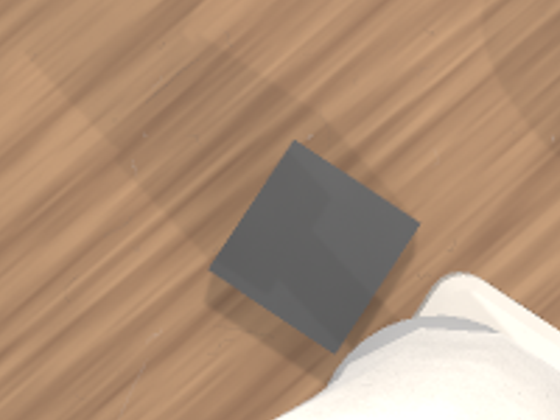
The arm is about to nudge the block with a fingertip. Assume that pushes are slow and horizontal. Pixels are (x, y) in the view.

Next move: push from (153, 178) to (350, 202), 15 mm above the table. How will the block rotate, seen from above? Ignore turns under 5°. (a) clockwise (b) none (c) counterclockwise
a
